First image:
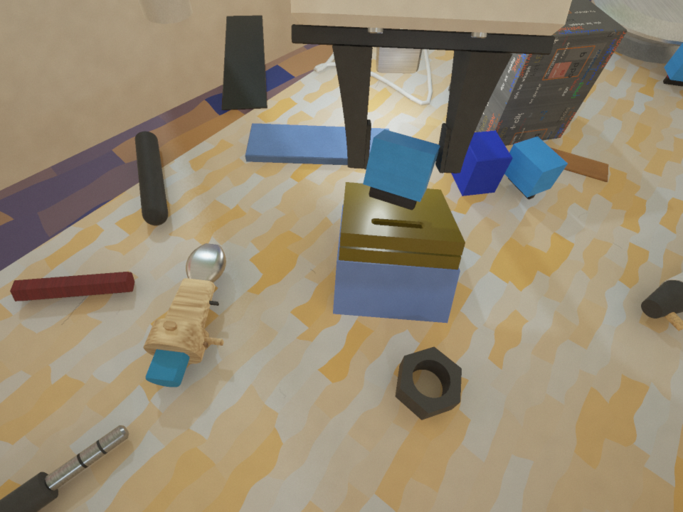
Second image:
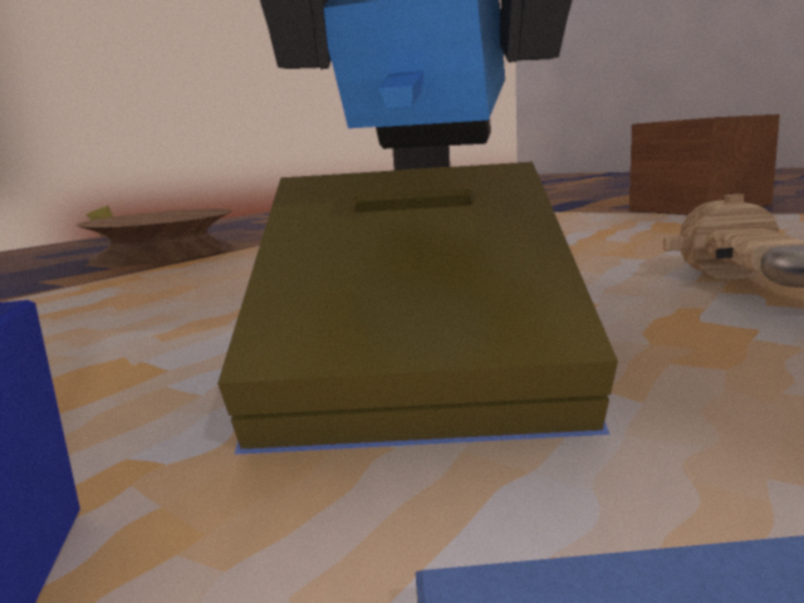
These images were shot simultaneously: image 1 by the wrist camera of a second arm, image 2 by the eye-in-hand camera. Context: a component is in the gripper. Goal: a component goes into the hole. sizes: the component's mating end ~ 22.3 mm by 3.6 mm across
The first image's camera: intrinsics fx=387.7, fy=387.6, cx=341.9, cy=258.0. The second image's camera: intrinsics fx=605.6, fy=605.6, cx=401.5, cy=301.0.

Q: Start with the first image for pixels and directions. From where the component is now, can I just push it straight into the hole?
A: No. Swing the component's back end 7 deg left, pivoting on its leading end. Roll it 17 deg counterclockwise, as seen from its back end. Shift the component 4.7 mm right and 2.4 mm to the far side. Then push it straight in.
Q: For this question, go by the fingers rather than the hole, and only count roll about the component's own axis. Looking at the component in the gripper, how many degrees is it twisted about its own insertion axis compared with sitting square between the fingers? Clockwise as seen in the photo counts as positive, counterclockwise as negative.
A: 17°
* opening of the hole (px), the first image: [398, 223]
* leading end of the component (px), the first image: [391, 202]
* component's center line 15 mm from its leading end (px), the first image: [399, 171]
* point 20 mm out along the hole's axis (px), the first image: [404, 184]
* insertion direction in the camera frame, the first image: [-0.07, 0.85, 0.53]
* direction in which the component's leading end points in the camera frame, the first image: [-0.19, 0.83, 0.53]
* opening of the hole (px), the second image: [412, 200]
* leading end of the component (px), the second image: [434, 142]
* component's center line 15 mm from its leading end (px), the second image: [422, 66]
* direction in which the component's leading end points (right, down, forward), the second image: [0.18, 0.78, 0.60]
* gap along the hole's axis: 11.4 mm
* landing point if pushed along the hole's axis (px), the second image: [436, 194]
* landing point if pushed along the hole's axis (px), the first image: [388, 224]
